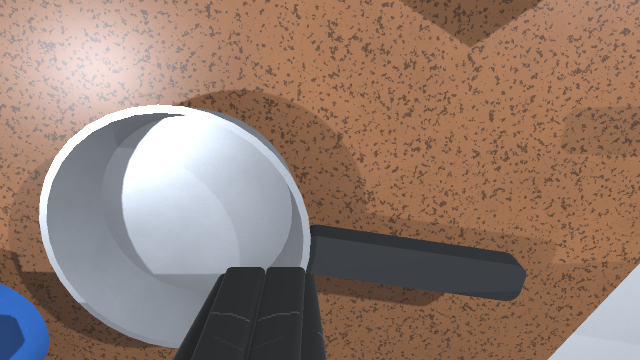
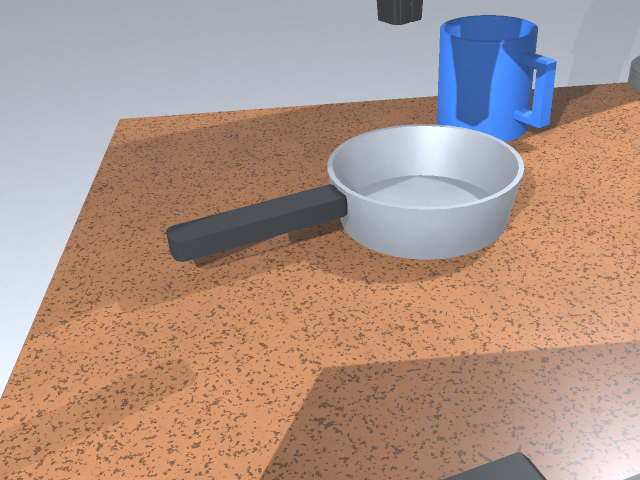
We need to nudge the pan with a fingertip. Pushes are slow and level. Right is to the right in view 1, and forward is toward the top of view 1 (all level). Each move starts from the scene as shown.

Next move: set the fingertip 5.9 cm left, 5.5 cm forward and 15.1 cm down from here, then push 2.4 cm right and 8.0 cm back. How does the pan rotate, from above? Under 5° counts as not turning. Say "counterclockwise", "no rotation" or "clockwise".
clockwise

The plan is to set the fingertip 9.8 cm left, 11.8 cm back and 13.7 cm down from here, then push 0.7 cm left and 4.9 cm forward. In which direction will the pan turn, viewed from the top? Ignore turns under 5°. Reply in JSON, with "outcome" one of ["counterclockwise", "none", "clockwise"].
{"outcome": "clockwise"}
